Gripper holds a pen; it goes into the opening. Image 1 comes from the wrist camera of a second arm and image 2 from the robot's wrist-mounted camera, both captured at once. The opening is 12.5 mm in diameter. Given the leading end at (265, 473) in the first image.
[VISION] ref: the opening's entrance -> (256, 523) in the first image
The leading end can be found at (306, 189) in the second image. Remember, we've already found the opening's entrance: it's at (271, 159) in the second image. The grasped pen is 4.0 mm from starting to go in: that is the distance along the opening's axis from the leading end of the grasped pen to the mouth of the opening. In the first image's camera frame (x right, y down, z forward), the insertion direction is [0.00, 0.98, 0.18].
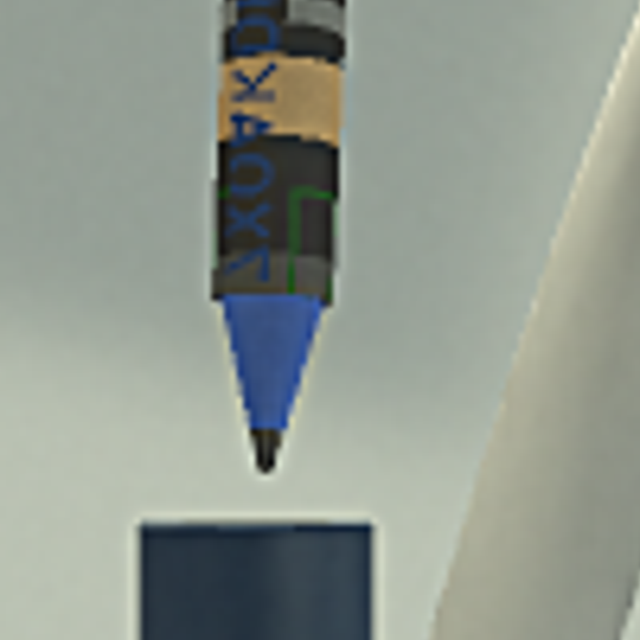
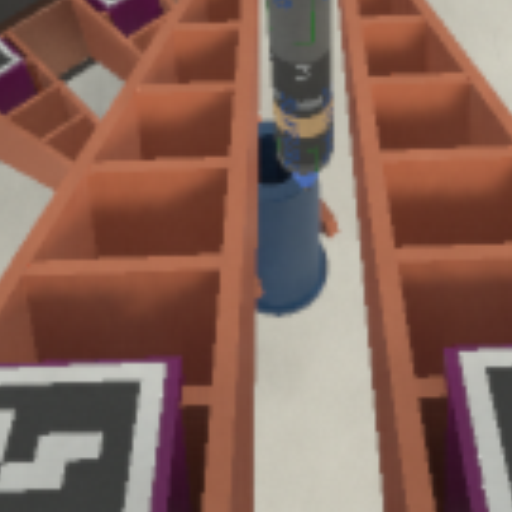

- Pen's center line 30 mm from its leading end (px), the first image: (279, 123)
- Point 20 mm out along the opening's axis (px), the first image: (256, 273)
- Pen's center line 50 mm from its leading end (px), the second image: (300, 39)
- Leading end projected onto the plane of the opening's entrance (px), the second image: (306, 200)
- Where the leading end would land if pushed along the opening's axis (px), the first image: (265, 519)

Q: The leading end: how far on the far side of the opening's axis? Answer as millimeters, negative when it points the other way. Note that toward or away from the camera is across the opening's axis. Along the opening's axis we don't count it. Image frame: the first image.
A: 12

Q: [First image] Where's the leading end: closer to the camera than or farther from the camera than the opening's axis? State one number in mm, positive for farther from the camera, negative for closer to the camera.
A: 12

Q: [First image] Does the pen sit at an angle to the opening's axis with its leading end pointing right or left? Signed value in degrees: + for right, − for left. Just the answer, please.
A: -2

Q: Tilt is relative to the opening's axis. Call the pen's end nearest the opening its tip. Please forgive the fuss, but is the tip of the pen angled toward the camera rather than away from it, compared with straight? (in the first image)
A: Yes

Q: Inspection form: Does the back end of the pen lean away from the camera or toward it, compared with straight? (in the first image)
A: The back end leans 3° away from the camera.

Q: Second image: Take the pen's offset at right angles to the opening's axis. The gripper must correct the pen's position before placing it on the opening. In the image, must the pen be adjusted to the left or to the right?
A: To the left

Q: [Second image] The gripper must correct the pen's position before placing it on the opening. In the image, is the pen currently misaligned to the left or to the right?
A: To the right
